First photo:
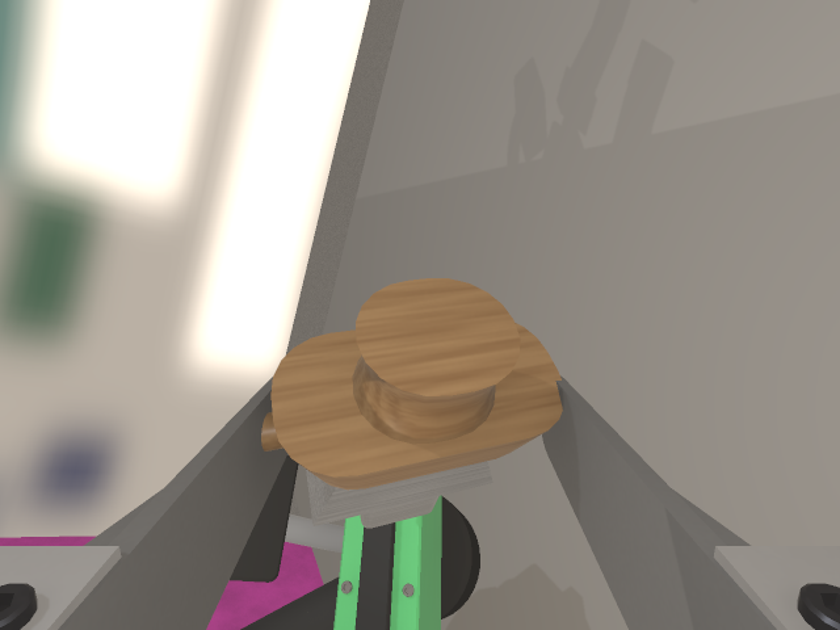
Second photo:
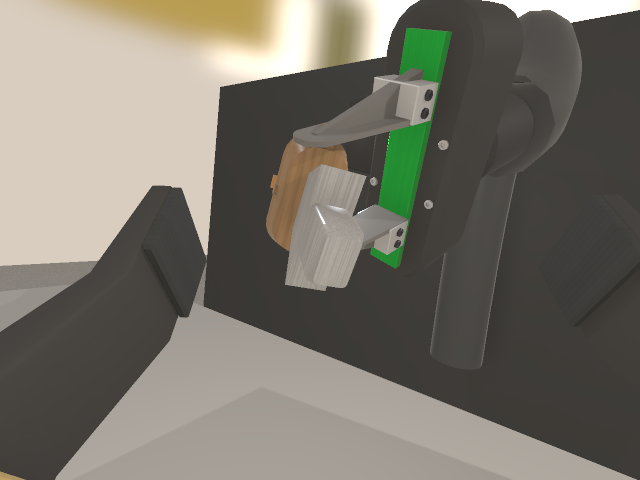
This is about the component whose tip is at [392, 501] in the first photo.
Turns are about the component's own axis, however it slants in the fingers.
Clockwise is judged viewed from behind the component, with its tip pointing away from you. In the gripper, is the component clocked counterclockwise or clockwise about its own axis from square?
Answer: counterclockwise
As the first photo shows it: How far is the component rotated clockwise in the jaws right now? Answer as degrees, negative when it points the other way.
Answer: -16
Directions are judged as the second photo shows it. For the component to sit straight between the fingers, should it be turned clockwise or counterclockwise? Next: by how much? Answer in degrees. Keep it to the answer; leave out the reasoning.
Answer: counterclockwise, 16°
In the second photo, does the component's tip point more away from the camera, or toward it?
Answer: toward
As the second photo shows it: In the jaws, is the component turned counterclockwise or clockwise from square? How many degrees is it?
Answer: clockwise, 16°
